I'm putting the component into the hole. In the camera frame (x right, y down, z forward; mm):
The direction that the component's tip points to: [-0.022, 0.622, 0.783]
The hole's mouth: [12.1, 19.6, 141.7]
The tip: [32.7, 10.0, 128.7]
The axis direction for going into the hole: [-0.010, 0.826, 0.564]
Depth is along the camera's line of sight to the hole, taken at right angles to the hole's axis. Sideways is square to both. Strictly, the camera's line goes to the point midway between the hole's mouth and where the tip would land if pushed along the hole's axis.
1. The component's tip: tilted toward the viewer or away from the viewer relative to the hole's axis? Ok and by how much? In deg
away, 16.7°

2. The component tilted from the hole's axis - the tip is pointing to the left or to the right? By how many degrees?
left, 4.5°

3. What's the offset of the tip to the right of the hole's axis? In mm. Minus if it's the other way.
21.1

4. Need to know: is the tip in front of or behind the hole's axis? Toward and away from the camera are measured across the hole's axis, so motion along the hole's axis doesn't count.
in front
